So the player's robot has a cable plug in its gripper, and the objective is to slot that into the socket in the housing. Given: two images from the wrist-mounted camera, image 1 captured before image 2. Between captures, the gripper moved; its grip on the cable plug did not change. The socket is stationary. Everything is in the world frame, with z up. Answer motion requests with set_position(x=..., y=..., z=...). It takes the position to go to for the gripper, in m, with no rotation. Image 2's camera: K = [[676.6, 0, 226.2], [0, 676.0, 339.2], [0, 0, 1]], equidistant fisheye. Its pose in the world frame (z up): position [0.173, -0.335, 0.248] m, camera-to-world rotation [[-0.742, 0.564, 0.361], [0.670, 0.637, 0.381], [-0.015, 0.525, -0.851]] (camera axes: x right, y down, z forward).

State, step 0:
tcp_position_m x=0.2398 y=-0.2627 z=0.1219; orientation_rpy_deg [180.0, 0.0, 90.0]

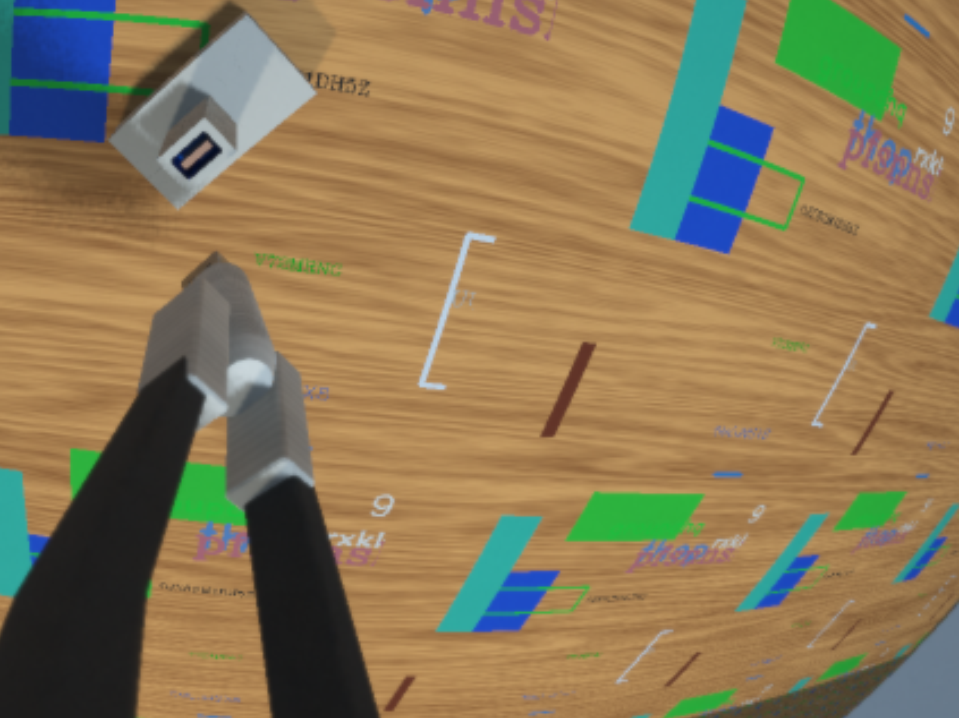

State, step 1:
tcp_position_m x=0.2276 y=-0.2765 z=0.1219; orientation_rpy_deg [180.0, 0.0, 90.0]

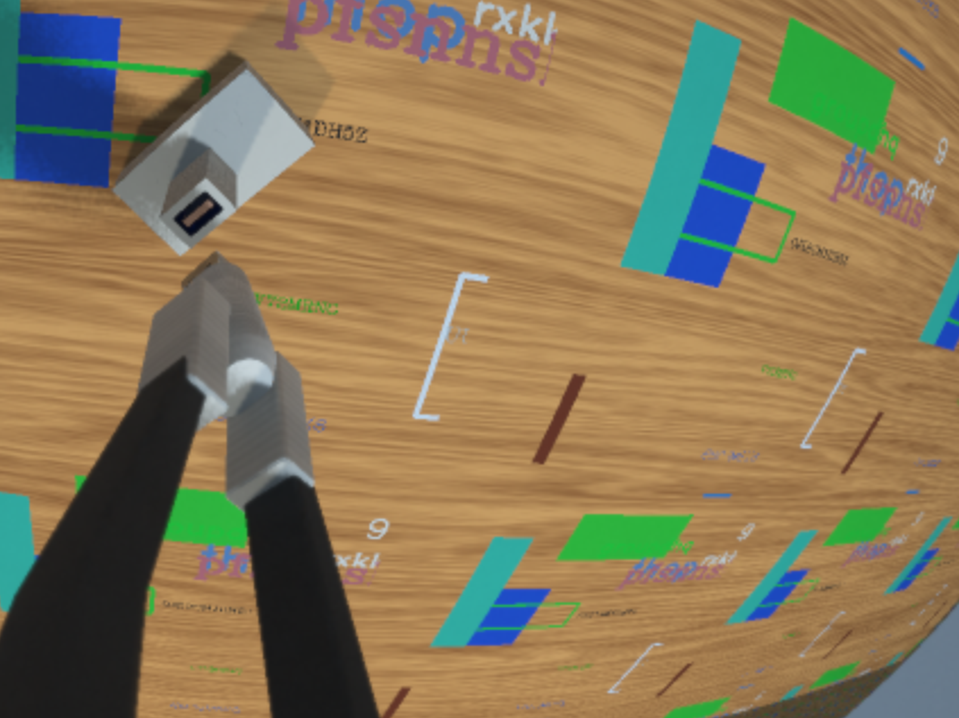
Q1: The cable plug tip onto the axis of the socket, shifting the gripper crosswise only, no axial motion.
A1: set_position(x=0.2265, y=-0.2836, z=0.1219)

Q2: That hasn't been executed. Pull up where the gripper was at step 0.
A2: x=0.2398 y=-0.2627 z=0.1219
